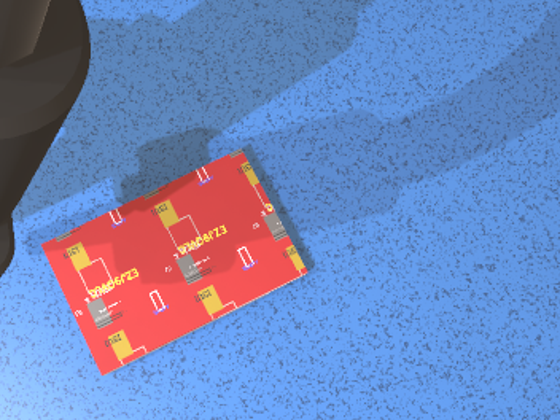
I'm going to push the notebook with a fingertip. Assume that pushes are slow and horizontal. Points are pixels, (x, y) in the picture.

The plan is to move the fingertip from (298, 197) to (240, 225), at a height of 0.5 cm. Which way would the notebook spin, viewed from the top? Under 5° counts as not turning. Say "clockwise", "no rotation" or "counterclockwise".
no rotation
